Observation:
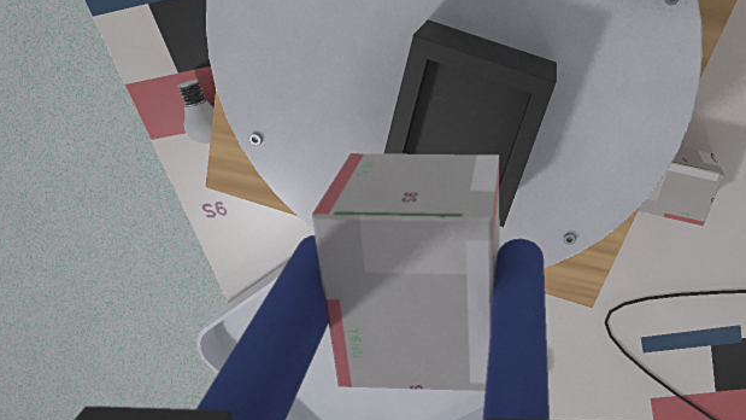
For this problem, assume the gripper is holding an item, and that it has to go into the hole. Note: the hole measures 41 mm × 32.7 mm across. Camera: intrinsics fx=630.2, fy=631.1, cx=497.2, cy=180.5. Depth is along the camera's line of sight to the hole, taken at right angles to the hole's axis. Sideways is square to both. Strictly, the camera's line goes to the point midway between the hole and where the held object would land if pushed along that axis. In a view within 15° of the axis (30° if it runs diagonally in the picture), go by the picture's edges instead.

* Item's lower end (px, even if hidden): [429, 234]
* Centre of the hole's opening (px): [461, 137]
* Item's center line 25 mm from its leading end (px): [411, 300]
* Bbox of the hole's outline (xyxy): [395, 59, 532, 208]
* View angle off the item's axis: 32°
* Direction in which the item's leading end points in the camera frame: [0.05, -0.44, 0.90]
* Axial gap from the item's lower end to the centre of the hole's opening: 57.5 mm
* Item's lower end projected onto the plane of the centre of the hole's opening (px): [464, 140]

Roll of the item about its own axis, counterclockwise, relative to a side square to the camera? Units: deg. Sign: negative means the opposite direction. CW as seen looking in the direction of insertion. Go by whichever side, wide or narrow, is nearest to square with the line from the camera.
16

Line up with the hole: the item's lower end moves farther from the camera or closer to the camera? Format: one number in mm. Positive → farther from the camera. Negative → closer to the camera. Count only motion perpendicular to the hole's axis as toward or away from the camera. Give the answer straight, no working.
-0.7

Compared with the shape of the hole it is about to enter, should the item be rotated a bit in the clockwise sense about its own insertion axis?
Yes

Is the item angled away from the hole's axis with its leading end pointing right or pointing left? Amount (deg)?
Left, 3°

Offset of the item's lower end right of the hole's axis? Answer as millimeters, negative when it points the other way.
1.3

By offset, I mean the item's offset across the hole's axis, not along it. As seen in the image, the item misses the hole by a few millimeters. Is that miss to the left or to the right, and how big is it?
To the right, 1.3 mm
